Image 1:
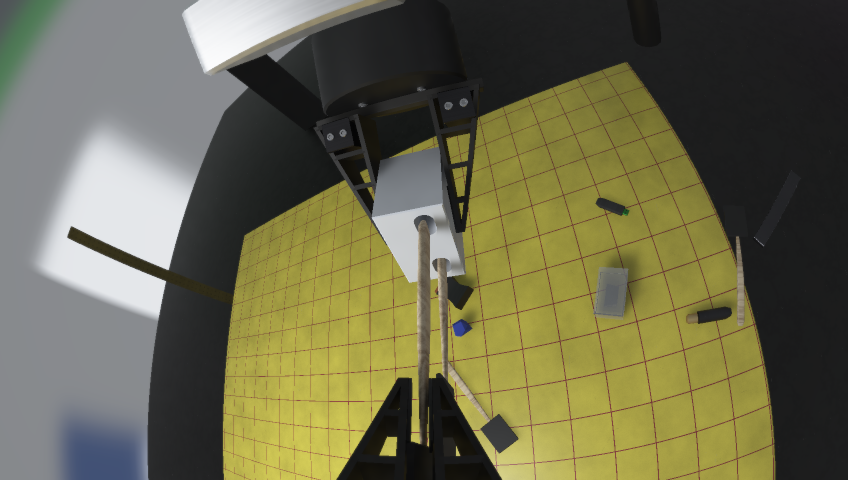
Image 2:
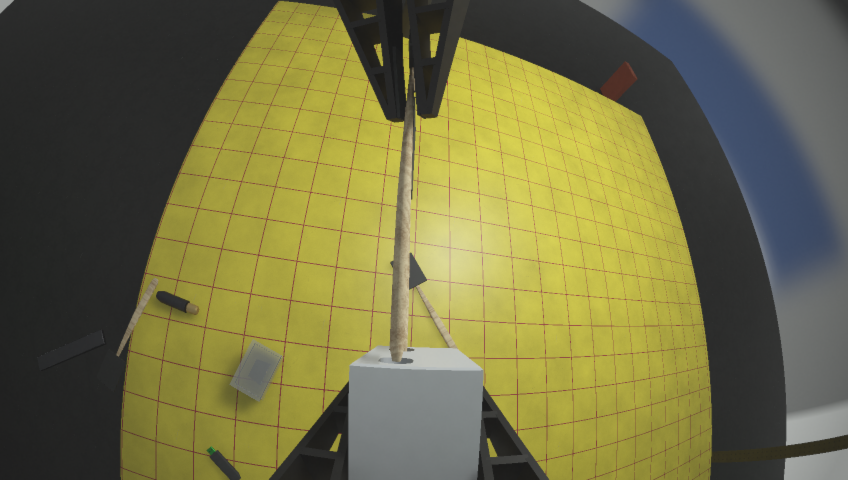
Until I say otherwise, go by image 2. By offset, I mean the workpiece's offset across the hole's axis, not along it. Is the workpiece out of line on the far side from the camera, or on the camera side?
On the camera side, 1.6 mm.

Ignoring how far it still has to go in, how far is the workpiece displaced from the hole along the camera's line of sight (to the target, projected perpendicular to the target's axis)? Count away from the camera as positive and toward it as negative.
-1.6 mm
